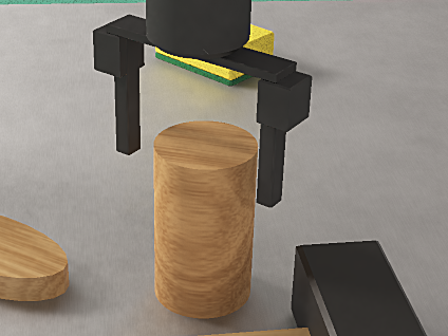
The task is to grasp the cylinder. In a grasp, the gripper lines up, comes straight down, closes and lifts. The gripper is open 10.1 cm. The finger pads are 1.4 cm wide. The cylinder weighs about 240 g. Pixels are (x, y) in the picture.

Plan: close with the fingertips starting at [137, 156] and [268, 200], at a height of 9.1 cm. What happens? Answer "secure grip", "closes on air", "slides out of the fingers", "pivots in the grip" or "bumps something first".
secure grip
